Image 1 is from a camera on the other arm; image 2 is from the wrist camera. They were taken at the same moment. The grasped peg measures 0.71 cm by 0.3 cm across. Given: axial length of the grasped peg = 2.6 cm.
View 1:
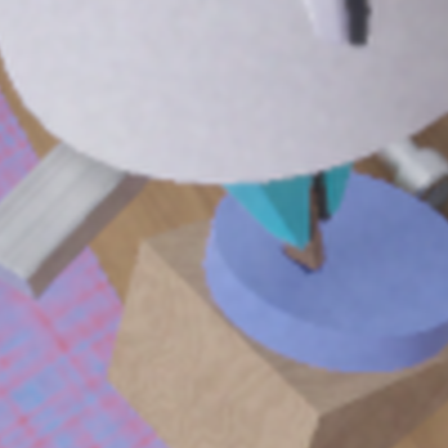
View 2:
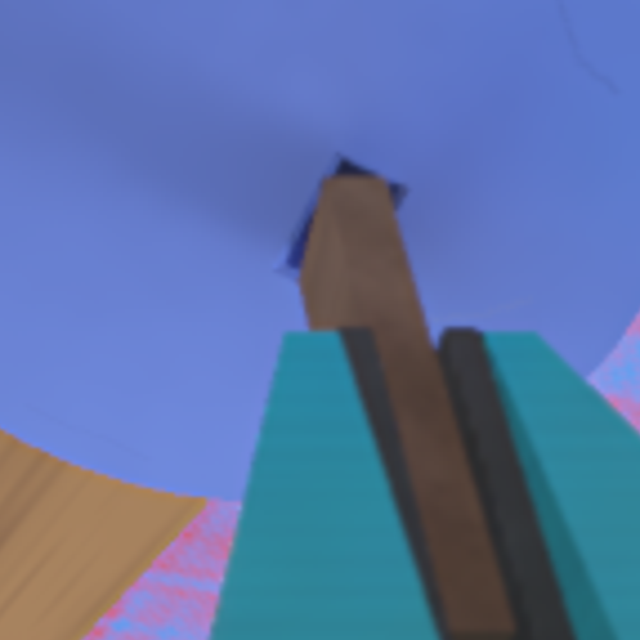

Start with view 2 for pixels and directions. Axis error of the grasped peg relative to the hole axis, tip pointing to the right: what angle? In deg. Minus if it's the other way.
-25
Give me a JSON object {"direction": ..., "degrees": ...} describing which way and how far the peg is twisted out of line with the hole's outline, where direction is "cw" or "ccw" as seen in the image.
{"direction": "ccw", "degrees": 13}
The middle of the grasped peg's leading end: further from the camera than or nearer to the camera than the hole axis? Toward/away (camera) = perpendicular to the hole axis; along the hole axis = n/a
nearer
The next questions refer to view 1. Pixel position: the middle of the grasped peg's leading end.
(306, 257)
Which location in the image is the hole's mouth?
(301, 259)
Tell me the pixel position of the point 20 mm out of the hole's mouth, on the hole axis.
(327, 170)
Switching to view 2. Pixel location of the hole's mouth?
(338, 230)
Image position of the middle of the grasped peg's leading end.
(339, 230)
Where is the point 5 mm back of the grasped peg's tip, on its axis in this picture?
(357, 300)
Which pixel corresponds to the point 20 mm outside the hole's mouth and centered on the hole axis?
(227, 481)
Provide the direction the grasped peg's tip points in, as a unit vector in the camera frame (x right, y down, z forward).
[0.00, -0.76, 0.65]
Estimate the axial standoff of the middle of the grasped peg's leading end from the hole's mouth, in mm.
1 mm
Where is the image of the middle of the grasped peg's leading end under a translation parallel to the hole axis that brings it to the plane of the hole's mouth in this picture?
(345, 218)
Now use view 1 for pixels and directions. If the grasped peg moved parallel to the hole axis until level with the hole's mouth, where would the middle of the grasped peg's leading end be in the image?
(304, 261)
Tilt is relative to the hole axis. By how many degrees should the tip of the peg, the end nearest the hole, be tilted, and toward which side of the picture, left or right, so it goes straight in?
16° to the left
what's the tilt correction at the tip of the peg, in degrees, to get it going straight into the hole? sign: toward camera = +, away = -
+20°
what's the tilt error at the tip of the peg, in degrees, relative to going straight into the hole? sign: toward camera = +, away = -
-20°
